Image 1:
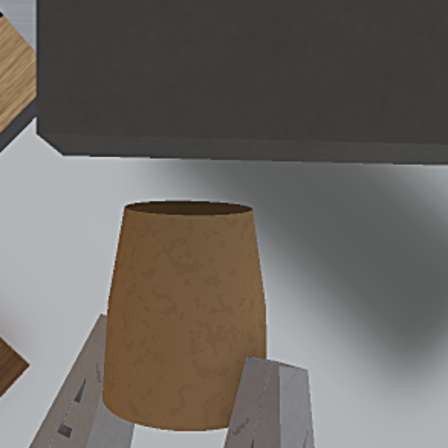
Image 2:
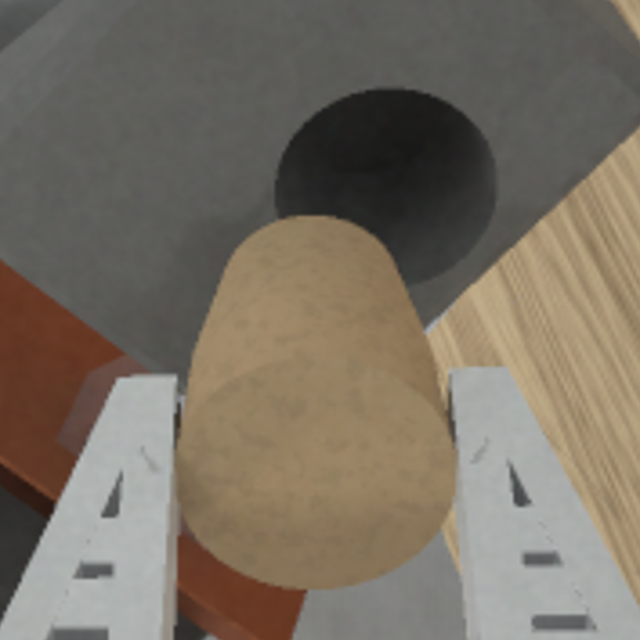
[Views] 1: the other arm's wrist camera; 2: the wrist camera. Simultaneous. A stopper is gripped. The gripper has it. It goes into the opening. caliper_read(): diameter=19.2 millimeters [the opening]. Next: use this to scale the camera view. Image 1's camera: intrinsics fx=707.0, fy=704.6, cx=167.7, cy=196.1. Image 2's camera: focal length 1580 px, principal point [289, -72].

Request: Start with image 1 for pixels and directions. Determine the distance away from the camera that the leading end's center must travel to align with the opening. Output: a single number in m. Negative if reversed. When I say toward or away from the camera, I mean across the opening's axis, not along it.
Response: 0.0086

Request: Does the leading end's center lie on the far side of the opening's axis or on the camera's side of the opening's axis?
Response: Camera's side

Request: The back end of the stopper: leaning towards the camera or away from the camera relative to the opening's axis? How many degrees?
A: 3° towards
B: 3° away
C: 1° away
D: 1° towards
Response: A

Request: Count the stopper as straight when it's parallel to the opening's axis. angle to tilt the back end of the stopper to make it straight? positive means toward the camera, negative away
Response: -3°
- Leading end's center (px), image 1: [188, 207]
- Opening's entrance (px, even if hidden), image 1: [175, 137]
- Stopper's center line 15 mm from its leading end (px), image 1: [186, 334]
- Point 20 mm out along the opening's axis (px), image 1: [171, 290]
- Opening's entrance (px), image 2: [386, 190]
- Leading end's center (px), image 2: [311, 294]
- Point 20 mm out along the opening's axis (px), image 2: [415, 316]
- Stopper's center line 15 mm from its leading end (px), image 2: [313, 408]
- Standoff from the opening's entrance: 0.0074 m
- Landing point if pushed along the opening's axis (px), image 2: [305, 249]
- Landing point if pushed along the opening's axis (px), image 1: [190, 143]

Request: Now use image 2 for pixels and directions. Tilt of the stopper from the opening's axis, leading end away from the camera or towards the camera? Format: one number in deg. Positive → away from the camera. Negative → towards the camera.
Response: -2
